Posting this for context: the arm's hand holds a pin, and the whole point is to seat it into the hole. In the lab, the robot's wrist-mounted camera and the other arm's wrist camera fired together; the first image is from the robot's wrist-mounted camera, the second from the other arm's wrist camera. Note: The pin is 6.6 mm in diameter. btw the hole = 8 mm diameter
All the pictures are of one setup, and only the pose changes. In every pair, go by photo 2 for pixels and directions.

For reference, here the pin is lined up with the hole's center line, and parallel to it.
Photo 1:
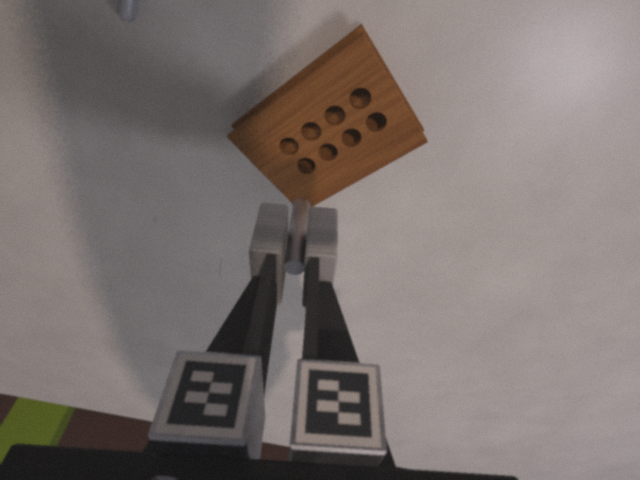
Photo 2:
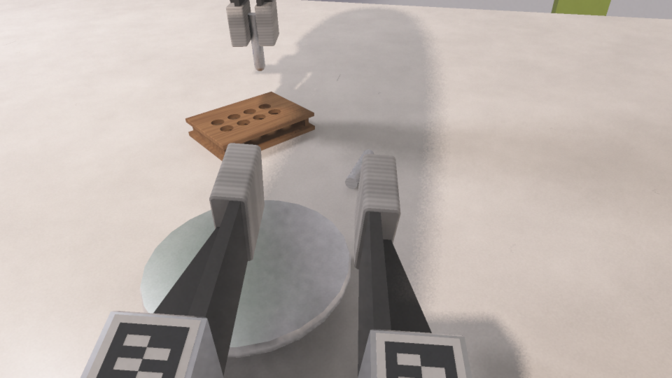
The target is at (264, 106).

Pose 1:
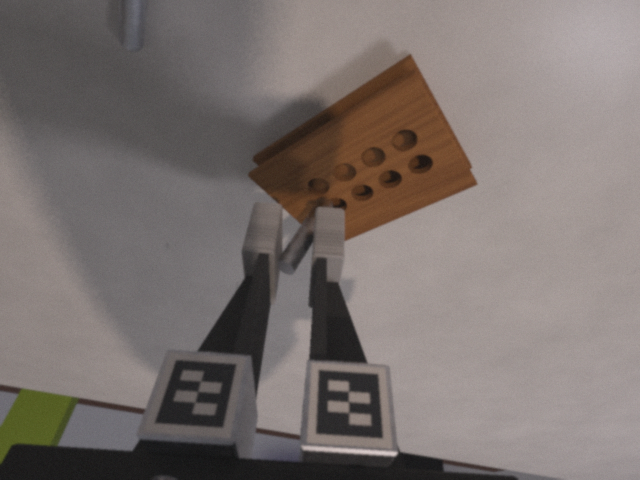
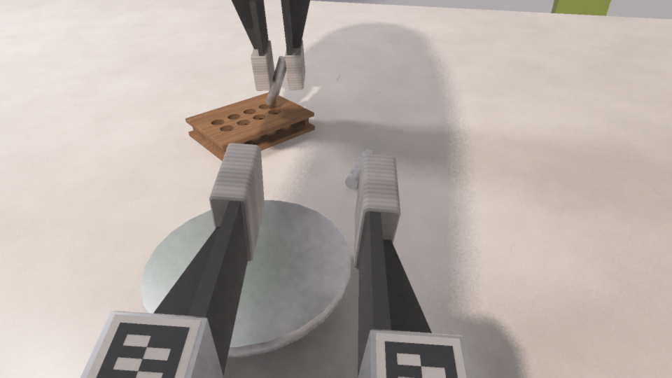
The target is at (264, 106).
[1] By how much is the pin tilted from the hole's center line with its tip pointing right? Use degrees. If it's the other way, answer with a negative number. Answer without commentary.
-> -21
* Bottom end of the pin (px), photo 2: (269, 107)
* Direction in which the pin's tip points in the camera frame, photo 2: [-0.35, 0.79, 0.51]
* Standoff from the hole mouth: 0.4 mm
